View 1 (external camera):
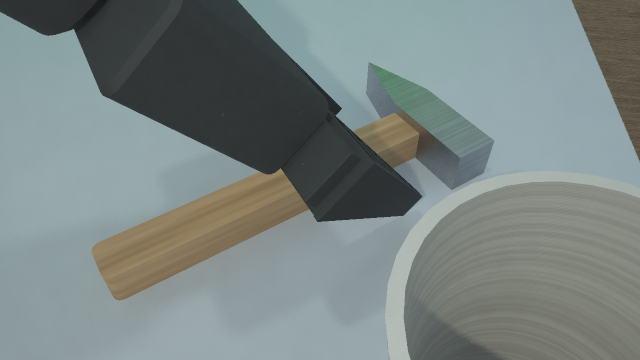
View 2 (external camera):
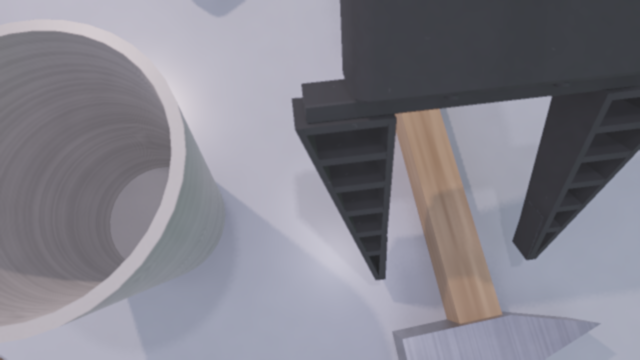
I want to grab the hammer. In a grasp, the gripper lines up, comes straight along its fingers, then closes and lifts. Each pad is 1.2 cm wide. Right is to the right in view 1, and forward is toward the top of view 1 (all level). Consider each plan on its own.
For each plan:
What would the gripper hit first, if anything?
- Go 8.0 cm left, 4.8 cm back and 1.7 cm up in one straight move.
Nothing
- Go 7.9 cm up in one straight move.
Nothing
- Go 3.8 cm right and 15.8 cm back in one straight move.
The hammer
